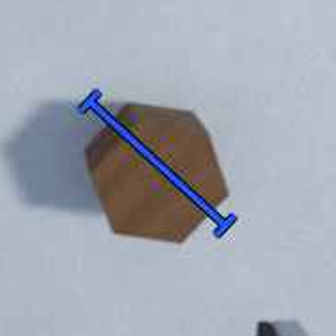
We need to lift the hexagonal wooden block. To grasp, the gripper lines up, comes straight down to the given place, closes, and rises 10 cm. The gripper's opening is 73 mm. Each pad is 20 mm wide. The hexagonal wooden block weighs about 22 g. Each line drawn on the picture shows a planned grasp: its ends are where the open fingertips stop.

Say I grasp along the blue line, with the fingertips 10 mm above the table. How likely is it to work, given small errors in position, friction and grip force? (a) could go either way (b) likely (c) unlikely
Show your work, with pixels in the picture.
Open fingertips: (89, 101) and (225, 225)
Way in: clear.
The fingers overlap it by 11 mm from their tips.
Width at the pads: 45 mm
Once gripped, the pads press on it head-on.
Weight: about 22 g
Center of mass: (153, 171), 3 mm horizontally from the middle of where it's gripped
The pads can hold that.
Answer: b
